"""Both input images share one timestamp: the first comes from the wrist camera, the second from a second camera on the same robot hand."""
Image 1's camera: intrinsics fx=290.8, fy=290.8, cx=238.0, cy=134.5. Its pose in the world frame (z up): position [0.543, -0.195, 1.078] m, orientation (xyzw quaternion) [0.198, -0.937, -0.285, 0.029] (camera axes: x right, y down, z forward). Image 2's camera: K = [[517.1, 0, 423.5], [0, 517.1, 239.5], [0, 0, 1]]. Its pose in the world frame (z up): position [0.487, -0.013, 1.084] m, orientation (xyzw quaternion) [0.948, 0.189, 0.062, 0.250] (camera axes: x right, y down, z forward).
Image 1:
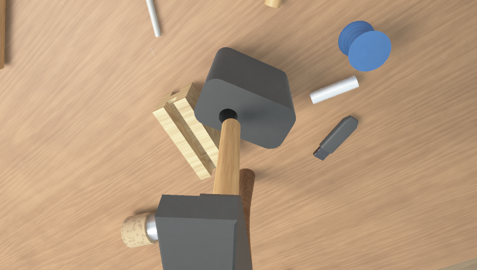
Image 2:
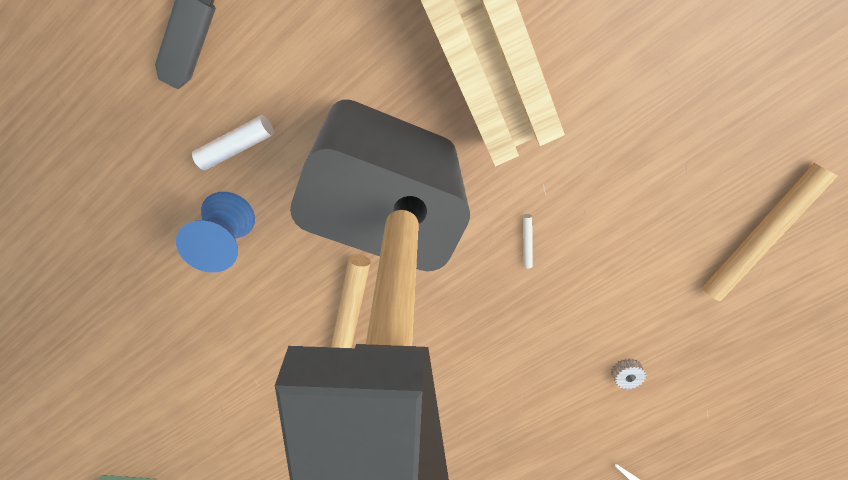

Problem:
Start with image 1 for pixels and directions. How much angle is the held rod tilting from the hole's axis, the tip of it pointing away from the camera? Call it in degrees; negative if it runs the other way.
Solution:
+2.0
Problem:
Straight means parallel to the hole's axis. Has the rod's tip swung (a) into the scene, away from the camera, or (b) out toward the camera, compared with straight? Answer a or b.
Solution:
a
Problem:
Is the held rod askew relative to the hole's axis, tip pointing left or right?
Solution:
left
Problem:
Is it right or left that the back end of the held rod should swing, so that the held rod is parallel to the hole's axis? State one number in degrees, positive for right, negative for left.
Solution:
-2.1
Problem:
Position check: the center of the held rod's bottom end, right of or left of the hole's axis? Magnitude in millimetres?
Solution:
3.0 mm right
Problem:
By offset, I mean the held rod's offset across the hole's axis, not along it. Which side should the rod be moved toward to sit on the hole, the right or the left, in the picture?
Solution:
left
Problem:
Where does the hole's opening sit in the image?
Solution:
x=228, y=117
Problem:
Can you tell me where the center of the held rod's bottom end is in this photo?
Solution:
x=231, y=126
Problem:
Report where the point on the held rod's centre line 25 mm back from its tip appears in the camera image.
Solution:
x=229, y=147
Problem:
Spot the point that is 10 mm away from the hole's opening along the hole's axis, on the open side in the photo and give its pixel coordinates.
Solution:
x=226, y=124
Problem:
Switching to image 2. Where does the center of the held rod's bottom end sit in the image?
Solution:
x=402, y=224
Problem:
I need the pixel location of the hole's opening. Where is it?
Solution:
x=409, y=211
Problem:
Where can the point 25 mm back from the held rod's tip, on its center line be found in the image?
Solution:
x=397, y=262
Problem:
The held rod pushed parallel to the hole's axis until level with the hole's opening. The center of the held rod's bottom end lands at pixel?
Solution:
x=402, y=210
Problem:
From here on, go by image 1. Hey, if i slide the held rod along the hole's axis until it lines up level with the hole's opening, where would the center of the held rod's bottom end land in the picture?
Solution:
x=232, y=117
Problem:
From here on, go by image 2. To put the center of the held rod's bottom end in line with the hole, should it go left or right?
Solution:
right
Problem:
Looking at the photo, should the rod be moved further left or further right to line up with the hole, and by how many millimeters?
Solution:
Further right, 2.9 mm
